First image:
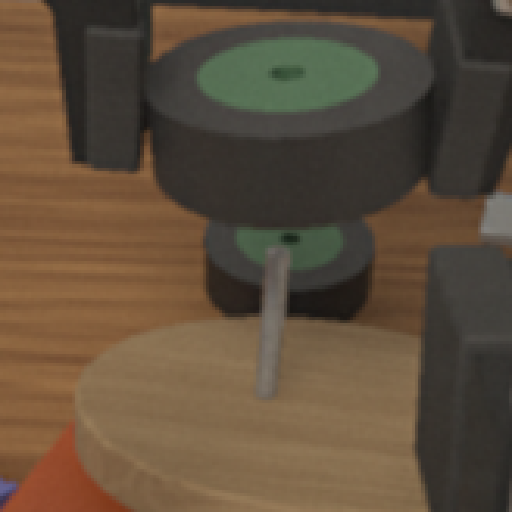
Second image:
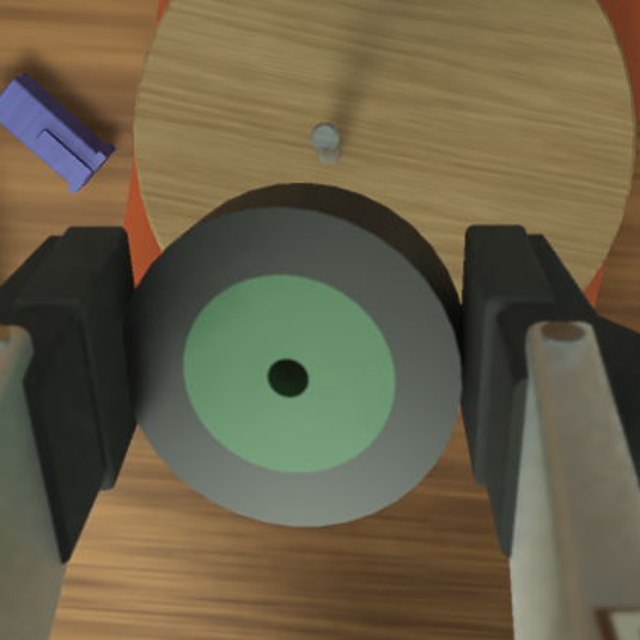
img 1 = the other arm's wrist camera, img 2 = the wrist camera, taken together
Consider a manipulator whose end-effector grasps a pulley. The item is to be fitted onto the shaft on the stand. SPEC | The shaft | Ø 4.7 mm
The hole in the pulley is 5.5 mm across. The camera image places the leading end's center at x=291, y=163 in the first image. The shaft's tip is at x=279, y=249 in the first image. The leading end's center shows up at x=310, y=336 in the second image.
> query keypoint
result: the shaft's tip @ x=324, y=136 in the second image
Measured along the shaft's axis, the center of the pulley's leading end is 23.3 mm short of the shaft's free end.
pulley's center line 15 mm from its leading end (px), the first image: x=287, y=75
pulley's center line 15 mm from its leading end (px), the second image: x=288, y=377
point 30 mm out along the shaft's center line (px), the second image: x=316, y=113
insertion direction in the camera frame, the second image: [-0.03, -0.14, 0.99]
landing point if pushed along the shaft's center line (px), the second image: x=317, y=321
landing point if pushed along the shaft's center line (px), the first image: x=278, y=298
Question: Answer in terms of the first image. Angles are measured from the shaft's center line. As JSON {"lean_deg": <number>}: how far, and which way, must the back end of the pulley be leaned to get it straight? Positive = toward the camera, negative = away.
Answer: {"lean_deg": -15.3}
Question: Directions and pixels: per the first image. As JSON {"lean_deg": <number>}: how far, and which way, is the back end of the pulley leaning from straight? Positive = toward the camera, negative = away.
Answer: {"lean_deg": 15.3}
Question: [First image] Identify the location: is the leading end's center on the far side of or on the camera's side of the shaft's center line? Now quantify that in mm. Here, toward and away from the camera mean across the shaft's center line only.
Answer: camera's side, 31 mm
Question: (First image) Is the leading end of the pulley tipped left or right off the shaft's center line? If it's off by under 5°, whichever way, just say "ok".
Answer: right
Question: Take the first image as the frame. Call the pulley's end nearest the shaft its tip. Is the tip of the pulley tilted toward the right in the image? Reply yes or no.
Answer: yes
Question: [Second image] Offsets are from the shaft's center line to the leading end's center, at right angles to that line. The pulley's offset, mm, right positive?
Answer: -2 mm
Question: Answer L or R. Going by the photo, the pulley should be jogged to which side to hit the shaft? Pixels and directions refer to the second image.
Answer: R
